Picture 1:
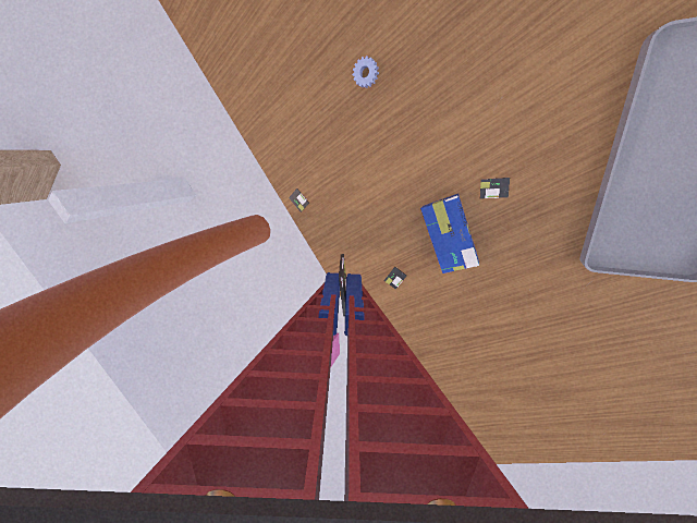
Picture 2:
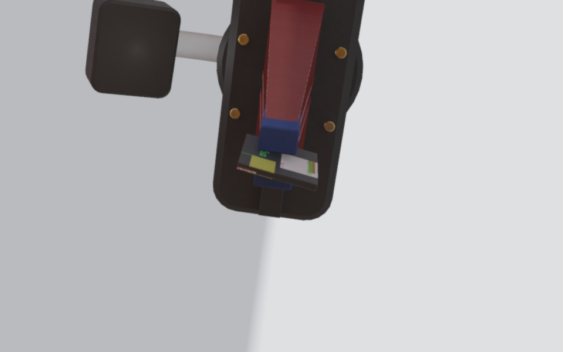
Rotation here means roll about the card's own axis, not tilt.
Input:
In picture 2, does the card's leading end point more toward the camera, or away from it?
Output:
Toward
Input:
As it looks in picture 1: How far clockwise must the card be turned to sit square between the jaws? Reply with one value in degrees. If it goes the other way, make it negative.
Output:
+8
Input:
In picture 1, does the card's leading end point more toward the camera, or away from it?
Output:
Away
